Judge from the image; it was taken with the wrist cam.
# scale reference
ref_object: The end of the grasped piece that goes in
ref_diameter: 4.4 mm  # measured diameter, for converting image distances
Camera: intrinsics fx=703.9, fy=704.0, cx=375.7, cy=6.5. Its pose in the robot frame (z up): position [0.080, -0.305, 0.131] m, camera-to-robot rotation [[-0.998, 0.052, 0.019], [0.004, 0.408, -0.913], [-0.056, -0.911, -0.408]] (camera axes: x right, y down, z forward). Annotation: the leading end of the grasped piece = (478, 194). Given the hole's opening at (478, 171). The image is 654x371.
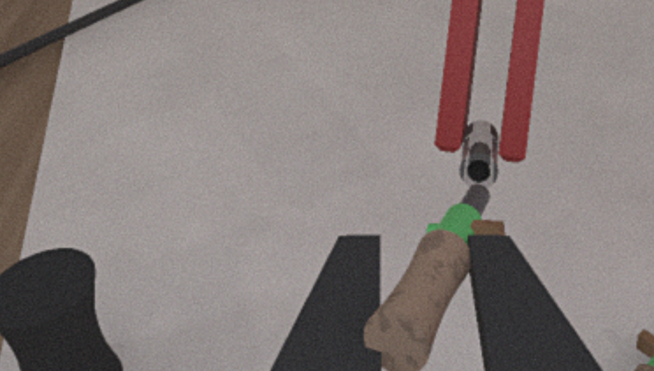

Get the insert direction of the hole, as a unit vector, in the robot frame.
[-0.16, -0.95, -0.28]
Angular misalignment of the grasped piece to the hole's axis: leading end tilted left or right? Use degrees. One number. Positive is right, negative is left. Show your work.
Leading end at (478, 194)
30 mm back along its center line: (435, 273)
If it were straight, that would be at (473, 275)
The difference has a component of 38.9 px left
At about 6.7 px/mm, that's 38.9 / 6.7 = 5.8 mm
Its back end leans asin(5.8 / 30) = 11° that way, so its leading end points right
=> 11
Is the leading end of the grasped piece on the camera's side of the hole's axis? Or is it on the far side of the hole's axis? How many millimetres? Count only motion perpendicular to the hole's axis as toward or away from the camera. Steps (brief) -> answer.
Leading end at (478, 194), hole at (478, 171)
Gap along the axis ≈ 14.7 mm
Pushed straight in, it lands at (480, 166)
Its miss has a component of 4.8 px towards the camera
Scale that way ≈ 4.51 px/mm
Offset = 4.8 / 4.51 = 1.1 mm
=> 1.1 mm to the camera's side
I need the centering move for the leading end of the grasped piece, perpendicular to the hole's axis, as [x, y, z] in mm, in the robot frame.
[0.4, 0.2, -1.0]
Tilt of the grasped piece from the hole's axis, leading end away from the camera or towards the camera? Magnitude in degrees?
1° towards
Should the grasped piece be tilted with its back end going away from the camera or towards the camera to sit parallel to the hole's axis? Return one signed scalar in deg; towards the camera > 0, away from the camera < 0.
1
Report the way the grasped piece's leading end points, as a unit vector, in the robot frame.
[-0.35, -0.90, -0.26]
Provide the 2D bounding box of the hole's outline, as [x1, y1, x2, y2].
[467, 160, 489, 181]
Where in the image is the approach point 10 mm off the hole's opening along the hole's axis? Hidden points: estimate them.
(477, 189)
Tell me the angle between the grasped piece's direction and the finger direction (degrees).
25
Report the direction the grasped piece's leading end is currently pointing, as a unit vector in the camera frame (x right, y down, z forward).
[0.36, -0.15, 0.92]
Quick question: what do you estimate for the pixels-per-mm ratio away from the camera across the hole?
4.5
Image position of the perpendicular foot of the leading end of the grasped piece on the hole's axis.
(476, 199)
